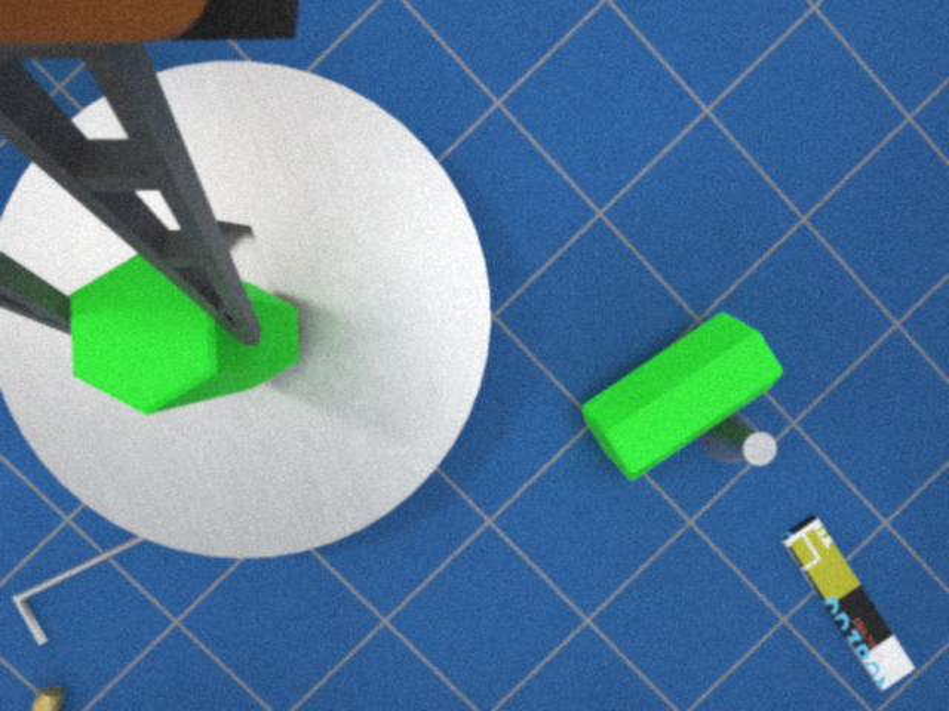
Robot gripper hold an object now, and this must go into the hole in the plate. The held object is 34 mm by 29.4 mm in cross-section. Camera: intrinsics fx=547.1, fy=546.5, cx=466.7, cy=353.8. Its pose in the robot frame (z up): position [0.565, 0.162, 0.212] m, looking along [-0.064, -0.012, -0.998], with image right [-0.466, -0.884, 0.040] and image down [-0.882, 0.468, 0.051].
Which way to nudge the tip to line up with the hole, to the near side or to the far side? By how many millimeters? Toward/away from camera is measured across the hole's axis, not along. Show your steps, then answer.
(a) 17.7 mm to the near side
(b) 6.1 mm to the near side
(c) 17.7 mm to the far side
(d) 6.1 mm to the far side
Tip at (253, 335), hole at (213, 271)
Gap along the axis ≈ 8.3 mm
Pushed straight in, it lands at (261, 335)
Its miss has a component of 53.9 px to the near side
Scale that way ≈ 3.04 px/mm
Offset = 53.9 / 3.04 = 17.7 mm
Final answer: c
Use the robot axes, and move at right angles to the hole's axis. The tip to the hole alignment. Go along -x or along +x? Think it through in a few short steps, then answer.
Move toward the bottom of the picture ≈ -19.6 mm, along [-0.83, 0.56, 0.00]
Move to the far side ≈ 17.7 mm, along [0.56, 0.83, 0.00]
x: -19.6 × -0.83 + 17.7 × 0.56 = 26.2 mm
Final answer: +x
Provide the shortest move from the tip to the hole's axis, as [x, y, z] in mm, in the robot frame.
[26.1, 3.7, 0.0]
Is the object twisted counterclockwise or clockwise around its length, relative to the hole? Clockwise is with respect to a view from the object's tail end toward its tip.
Clockwise
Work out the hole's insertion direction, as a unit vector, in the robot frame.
[0.00, 0.00, -1.00]
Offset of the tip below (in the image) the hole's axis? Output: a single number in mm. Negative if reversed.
19.6
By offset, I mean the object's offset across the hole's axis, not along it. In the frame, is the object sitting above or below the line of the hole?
Below
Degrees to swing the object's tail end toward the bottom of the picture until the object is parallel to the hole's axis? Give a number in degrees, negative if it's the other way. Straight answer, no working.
1
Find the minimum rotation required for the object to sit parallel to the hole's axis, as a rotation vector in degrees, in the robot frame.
[0, -2, 0]
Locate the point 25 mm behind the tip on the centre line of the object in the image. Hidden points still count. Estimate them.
(219, 335)
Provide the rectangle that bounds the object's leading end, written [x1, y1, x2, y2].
[209, 290, 295, 381]
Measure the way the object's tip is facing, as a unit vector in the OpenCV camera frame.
[-0.03, -0.03, 1.00]
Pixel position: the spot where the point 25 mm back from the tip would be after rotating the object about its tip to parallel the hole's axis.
(221, 337)
